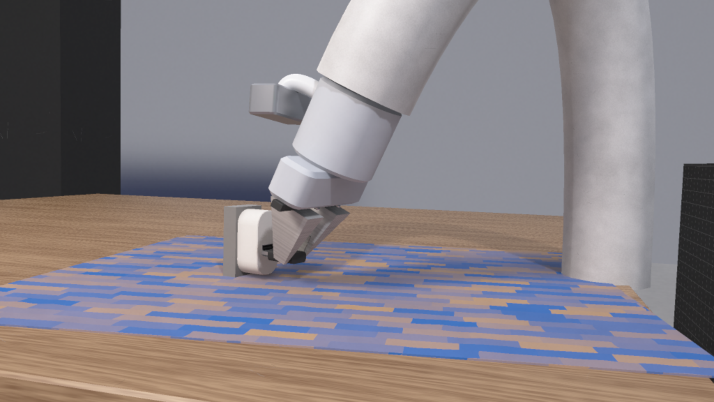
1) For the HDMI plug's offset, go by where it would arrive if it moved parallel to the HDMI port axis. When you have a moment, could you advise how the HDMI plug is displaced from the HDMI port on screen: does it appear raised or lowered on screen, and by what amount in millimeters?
Lowered, 4 mm

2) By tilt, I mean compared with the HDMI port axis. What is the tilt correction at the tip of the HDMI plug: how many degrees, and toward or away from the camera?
7° toward the camera

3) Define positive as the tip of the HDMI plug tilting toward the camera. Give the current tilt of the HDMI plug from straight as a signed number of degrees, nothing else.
-7

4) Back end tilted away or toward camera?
toward

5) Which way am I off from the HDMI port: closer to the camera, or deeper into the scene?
Closer to the camera.

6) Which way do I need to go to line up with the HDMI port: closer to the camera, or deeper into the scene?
Deeper into the scene.

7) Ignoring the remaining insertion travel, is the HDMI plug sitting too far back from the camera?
No.
